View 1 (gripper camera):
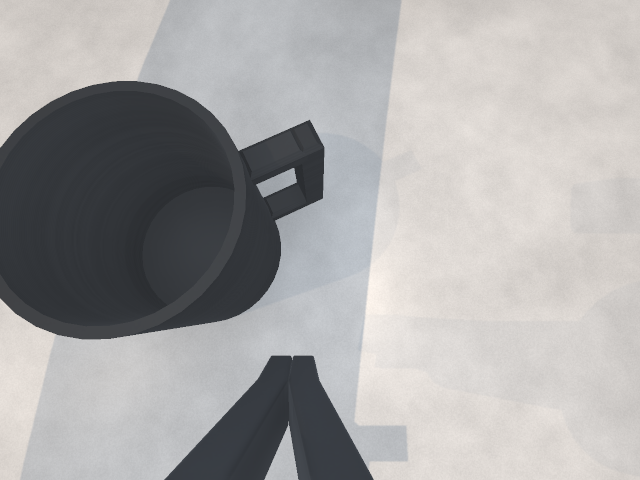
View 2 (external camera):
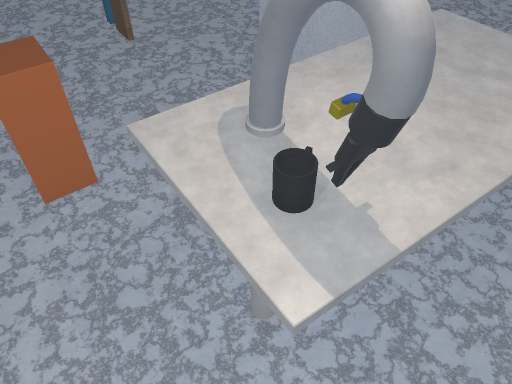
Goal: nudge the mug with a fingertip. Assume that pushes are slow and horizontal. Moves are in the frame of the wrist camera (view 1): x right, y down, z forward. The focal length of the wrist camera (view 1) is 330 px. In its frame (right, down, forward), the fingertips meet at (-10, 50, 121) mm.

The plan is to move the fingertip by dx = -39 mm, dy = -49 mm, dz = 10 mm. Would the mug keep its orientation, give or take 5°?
Yes
